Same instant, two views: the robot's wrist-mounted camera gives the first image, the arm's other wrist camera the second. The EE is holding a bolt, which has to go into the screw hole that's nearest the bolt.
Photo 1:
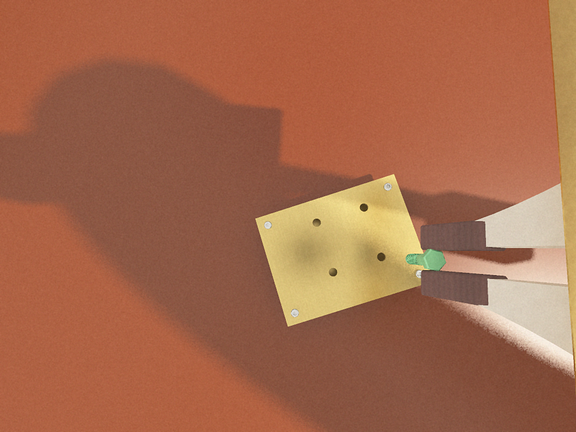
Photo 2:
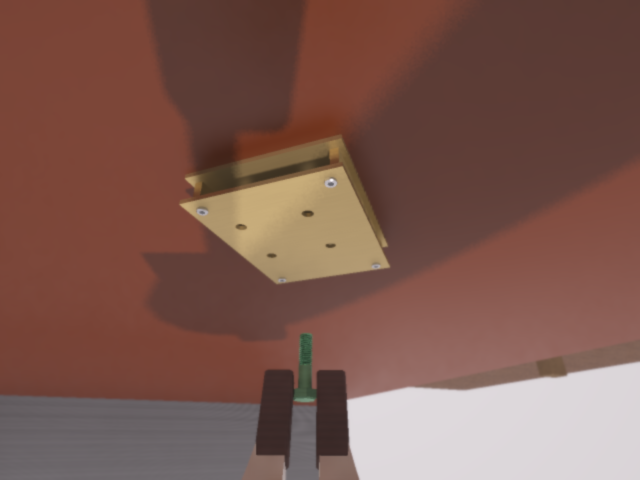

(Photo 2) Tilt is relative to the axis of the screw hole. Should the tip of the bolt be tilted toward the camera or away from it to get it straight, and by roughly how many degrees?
Toward the camera, 4°
